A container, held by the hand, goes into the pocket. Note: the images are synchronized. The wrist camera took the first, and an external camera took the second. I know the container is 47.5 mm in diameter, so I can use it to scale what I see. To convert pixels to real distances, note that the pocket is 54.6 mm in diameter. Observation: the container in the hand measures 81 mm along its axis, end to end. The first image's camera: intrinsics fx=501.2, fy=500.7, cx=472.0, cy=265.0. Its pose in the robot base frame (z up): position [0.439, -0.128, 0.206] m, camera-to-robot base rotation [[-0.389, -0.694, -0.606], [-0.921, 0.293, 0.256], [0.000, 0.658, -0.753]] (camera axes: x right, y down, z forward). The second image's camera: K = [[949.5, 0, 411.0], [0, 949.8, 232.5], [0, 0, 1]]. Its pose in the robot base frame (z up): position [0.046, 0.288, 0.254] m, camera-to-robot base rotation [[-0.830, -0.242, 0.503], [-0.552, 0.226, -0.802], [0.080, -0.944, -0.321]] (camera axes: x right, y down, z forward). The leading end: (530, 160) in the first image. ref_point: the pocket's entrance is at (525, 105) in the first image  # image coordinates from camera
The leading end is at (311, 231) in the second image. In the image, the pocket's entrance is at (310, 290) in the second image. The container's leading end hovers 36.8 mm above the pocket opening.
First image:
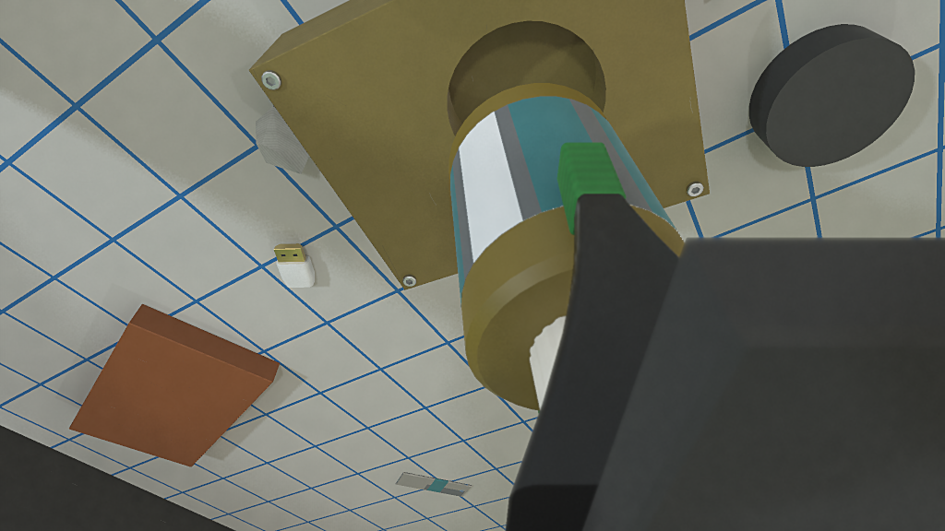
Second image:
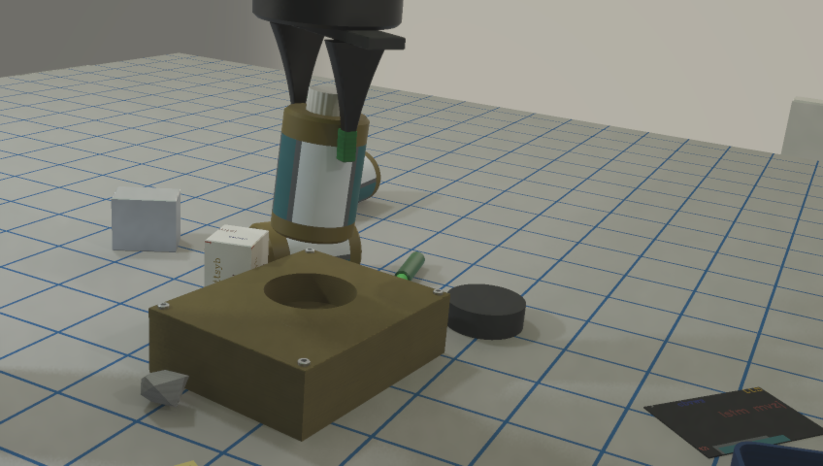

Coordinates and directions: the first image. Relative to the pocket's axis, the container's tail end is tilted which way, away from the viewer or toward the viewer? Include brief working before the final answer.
Leading end at (530, 160)
50 mm back along its center line: (568, 278)
If it were straight, that would be at (550, 276)
The difference has a component of 5.2 px away from the viewer
At about 3.36 px/mm, that's 5.2 / 3.36 = 1.5 mm
Its tail end leans asin(1.5 / 50) = 2° that way, so its leading end points toward the viewer
Final answer: away

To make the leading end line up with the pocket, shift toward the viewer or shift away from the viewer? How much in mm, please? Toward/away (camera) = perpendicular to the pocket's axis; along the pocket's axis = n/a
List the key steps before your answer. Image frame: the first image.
The first image: leading end at (530, 160), pocket at (525, 105)
The second image: leading end at (311, 231), pocket at (310, 290)
Let g be the gap along the axis, d the offset away from the first image's camera, and s the offset to the right in the first image
s ≈ -1.8 mm
In the first image it looks 15.3 mm out along the axis: 0.41 g + 0.91 d + 0.01 s = 15.3
In the second image it looks 33.4 mm out along the axis: 0.92 g - 0.28 d + 0.26 s = 33.4
Solving: g = 36.9 mm, d = 0.2 mm
Final answer: toward, 0.2 mm

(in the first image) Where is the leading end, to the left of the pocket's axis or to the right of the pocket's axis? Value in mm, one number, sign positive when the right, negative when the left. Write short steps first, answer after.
Leading end at (530, 160), pocket at (525, 105)
Gap along the axis ≈ 36.8 mm
Pushed straight in, it lands at (520, 107)
Its miss has a component of 5.3 px to the left
Scale that way ≈ 2.93 px/mm
Offset = 5.3 / 2.93 = 1.8 mm
Final answer: -1.8
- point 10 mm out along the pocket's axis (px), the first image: (528, 118)
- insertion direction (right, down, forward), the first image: [0.00, -0.66, 0.75]
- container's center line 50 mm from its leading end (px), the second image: (323, 146)
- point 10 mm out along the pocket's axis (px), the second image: (311, 274)
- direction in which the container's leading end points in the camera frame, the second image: [-0.16, 0.95, 0.28]
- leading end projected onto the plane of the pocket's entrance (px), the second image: (308, 291)

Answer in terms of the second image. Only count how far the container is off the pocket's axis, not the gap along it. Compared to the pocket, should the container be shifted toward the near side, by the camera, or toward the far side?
Toward the far side, 1.4 mm.

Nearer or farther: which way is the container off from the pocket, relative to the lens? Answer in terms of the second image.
Nearer

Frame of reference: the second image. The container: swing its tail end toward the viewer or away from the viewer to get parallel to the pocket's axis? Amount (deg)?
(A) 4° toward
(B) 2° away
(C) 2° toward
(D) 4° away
C

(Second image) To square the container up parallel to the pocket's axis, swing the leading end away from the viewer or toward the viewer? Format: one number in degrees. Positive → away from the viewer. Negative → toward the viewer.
+2
